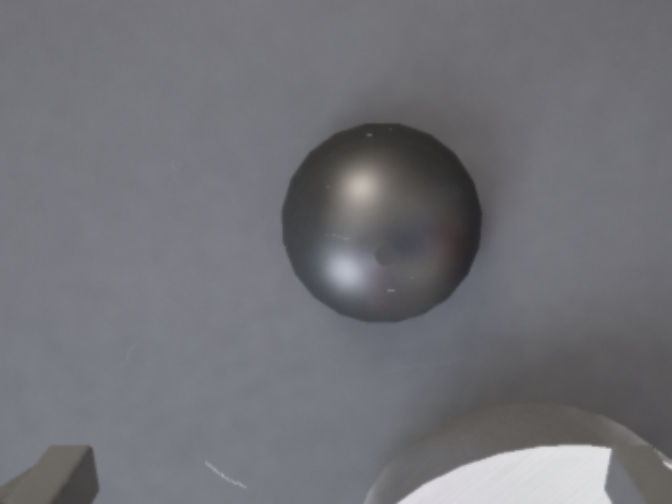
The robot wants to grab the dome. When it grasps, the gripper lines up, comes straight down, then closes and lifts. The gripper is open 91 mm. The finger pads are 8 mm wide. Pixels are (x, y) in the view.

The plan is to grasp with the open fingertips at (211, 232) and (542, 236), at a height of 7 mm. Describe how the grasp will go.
It's held firmly, and lifts cleanly.
